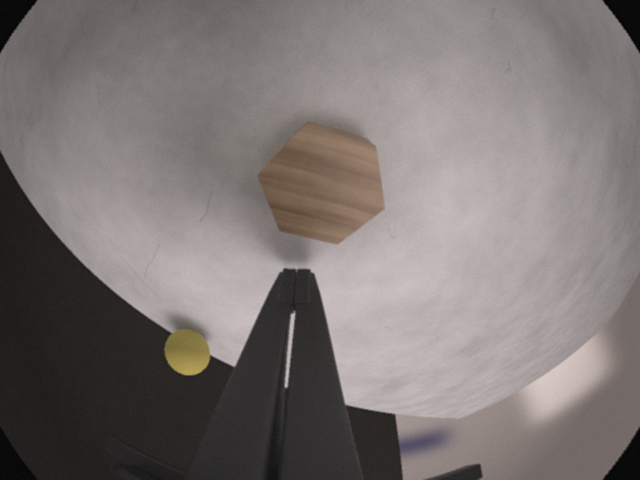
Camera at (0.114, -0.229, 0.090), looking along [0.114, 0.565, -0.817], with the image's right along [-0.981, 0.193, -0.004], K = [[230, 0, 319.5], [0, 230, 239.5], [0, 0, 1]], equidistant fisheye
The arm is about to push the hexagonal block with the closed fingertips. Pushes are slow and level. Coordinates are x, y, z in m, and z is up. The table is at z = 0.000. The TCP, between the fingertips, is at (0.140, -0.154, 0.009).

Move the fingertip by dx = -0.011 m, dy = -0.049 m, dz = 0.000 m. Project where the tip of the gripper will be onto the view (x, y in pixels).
(294, 174)

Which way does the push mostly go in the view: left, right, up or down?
up

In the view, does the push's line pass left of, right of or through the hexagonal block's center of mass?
Left of it

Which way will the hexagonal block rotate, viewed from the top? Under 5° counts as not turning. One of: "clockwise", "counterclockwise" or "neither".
clockwise

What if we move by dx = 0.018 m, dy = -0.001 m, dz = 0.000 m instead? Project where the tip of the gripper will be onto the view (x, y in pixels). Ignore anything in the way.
(261, 277)
